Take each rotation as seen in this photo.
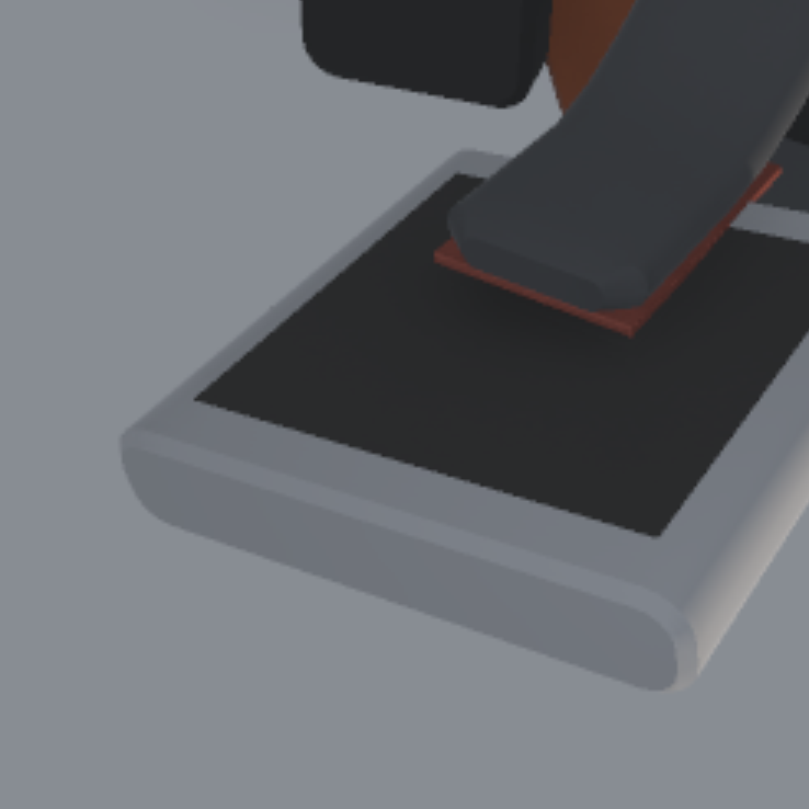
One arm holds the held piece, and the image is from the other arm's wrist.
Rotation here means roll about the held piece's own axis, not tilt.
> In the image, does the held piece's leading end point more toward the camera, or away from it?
Toward
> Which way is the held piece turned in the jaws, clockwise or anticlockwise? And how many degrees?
9° anticlockwise
